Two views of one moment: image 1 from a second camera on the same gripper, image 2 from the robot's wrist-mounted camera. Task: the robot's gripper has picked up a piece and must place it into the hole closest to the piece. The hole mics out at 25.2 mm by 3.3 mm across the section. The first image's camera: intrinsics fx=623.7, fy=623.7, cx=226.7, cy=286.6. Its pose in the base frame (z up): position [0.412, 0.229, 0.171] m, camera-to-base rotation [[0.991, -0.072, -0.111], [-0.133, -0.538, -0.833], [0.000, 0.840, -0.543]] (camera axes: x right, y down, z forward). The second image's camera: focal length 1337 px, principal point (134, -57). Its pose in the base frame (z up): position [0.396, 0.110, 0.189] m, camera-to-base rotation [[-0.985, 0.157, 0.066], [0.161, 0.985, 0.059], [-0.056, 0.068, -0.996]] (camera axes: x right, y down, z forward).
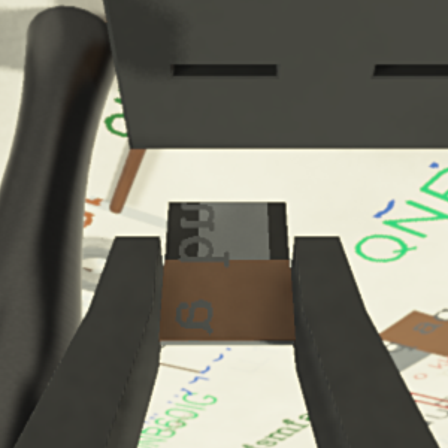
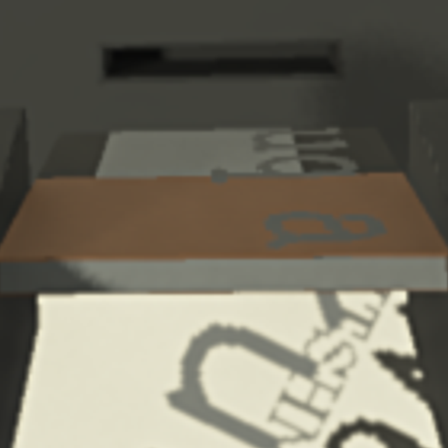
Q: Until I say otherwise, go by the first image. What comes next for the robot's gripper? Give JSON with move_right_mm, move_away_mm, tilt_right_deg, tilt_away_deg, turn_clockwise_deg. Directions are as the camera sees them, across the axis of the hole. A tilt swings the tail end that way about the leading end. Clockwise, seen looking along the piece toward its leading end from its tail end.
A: {"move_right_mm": -0.5, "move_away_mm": -0.2, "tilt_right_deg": 0, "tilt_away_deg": 0, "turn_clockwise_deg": 0}
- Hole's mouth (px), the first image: (225, 71)
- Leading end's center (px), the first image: (227, 204)
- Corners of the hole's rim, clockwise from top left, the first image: (172, 65), (278, 65), (277, 77), (173, 77)
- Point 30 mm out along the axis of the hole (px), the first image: (224, 162)
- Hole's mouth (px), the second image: (219, 61)
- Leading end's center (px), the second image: (217, 143)
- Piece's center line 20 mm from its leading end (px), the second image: (219, 213)
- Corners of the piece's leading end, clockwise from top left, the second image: (60, 132), (375, 127), (375, 154), (61, 159)
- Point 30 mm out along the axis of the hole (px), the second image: (222, 116)
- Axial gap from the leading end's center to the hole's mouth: 0.0414 m
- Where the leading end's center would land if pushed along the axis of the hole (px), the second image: (215, 59)
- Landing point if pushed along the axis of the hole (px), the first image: (227, 72)
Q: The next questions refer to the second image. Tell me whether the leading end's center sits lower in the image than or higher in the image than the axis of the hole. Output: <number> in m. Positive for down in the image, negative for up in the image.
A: -0.0002
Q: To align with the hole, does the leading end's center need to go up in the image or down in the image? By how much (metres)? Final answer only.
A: 0.0002 m down
